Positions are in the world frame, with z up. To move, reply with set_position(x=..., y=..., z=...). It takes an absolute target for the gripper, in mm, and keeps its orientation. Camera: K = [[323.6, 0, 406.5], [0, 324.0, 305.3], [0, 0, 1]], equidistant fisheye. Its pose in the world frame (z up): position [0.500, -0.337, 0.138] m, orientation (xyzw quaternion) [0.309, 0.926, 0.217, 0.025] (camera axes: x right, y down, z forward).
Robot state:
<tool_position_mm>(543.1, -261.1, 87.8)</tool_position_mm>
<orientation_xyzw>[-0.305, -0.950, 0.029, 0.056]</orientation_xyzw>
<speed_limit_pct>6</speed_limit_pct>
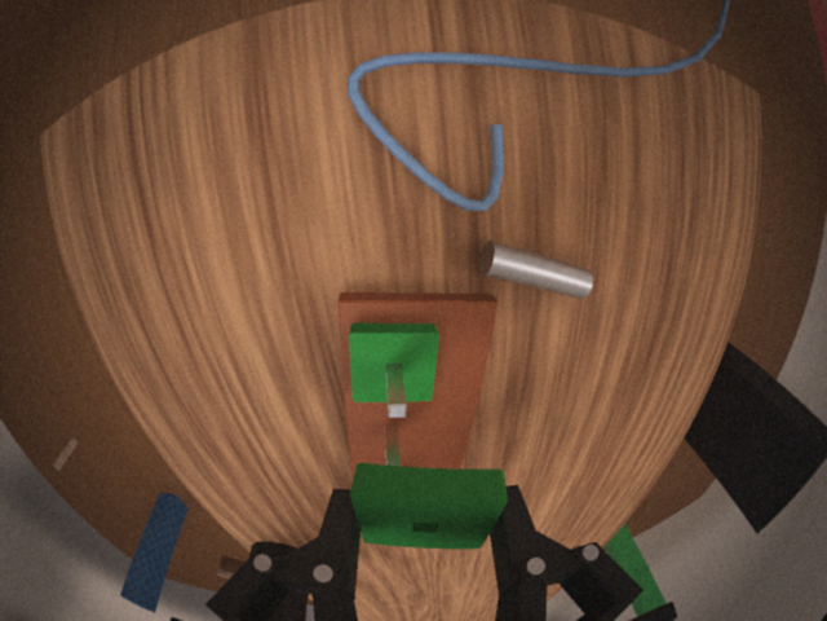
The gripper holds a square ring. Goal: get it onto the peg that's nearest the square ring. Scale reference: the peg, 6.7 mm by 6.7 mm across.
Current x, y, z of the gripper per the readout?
(543.1, -261.1, 87.8)
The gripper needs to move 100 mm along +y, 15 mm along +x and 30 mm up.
set_position(x=558.1, y=-161.1, z=117.8)
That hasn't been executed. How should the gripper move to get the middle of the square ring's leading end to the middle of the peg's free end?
set_position(x=547.3, y=-265.6, z=48.5)
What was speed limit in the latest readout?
6%
